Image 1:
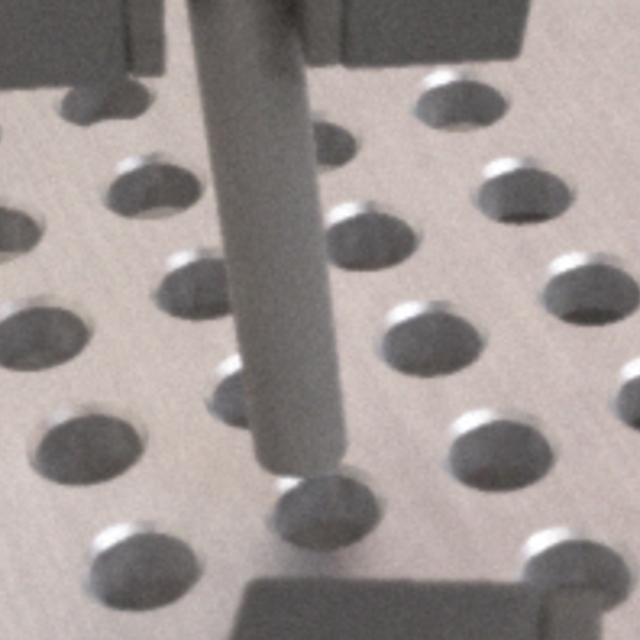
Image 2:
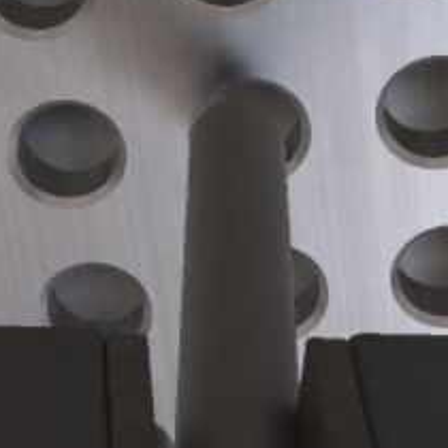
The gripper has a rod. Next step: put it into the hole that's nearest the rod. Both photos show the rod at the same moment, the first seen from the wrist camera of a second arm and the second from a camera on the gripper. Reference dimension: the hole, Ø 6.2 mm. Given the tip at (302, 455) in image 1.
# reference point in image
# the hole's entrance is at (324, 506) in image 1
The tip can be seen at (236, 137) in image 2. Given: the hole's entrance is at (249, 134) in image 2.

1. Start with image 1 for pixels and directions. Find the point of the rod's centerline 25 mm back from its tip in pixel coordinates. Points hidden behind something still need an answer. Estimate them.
(254, 97)

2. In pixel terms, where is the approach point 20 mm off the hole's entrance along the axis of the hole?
(289, 237)

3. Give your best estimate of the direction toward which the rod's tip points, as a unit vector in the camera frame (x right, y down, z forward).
[0.00, 0.70, 0.71]

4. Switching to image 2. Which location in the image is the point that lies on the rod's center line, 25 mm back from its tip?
(238, 368)

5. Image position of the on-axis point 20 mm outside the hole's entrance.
(250, 304)

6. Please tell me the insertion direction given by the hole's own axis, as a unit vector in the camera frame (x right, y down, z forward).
[0.08, -0.49, 0.87]

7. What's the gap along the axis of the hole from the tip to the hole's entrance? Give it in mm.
3.2 mm

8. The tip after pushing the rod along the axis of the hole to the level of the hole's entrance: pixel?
(237, 115)

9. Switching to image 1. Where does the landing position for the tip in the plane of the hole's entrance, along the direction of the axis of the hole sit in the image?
(307, 494)

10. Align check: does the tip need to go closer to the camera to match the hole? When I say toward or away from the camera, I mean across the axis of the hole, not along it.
yes

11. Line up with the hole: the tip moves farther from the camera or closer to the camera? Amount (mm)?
closer, 1.1 mm

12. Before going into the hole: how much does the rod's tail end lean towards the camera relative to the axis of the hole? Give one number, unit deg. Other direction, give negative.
0

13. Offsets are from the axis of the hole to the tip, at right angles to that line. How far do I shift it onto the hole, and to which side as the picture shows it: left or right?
0.9 mm to the right

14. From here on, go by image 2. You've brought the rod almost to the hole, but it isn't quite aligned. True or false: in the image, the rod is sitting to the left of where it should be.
True
